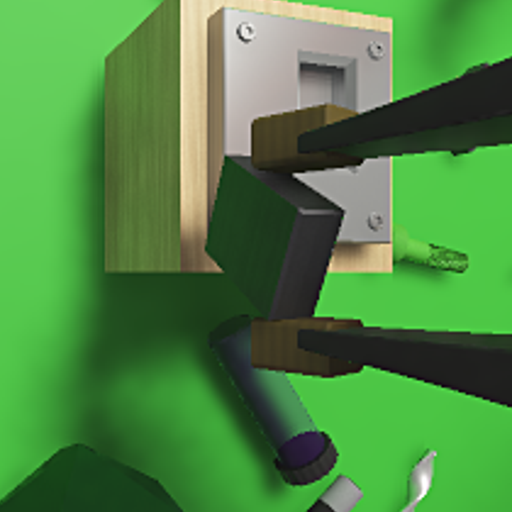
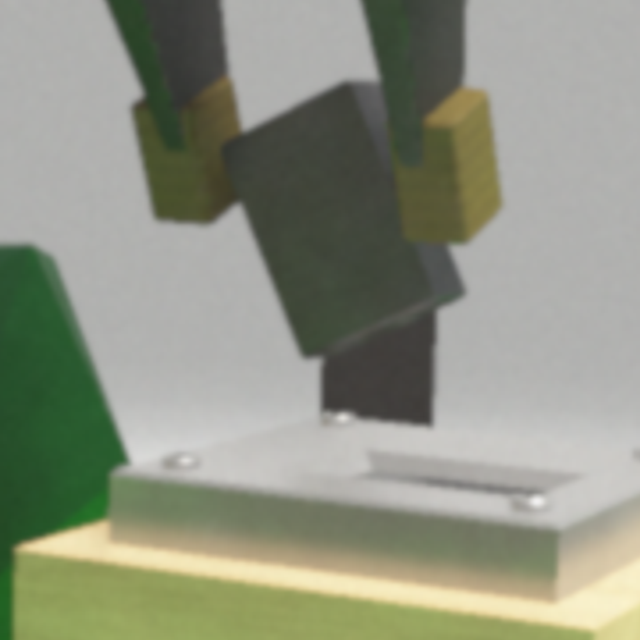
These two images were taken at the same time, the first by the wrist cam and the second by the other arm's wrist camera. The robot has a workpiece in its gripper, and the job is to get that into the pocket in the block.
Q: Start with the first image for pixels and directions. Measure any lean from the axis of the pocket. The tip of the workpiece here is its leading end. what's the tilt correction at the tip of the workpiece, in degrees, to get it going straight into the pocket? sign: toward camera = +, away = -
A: +9°
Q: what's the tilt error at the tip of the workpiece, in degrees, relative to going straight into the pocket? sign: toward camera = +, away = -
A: -9°
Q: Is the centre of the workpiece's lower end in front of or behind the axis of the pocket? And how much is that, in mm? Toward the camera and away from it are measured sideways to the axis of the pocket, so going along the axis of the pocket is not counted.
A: 37.2 mm in front
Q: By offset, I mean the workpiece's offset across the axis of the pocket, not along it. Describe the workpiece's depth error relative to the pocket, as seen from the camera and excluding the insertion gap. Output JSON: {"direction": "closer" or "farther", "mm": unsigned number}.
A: {"direction": "closer", "mm": 37.2}
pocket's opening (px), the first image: x=327, y=113
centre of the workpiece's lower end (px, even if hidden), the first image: x=233, y=203
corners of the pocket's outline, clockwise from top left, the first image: x=304, y=59, x=350, y=65, x=350, y=166, x=304, y=163
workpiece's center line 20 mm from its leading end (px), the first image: x=278, y=243
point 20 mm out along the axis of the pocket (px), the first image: x=385, y=93
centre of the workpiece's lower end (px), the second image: x=386, y=329
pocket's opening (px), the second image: x=443, y=472
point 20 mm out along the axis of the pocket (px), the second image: x=450, y=295
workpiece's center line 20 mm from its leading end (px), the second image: x=328, y=185
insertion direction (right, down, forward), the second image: [-0.05, 0.99, 0.14]
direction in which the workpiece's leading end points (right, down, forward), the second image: [0.37, 0.93, -0.04]
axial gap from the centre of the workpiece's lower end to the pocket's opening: 11.4 mm
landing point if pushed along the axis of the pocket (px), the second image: x=383, y=416
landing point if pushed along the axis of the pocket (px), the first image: x=208, y=208
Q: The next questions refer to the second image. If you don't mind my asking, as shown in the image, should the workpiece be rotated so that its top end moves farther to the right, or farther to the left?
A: Its top end should move 23° farther to the right.
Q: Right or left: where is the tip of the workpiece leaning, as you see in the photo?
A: right
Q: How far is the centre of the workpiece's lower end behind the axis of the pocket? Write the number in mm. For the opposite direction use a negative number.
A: 38.8
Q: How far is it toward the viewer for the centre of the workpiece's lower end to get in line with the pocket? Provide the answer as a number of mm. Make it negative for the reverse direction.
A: 38.8
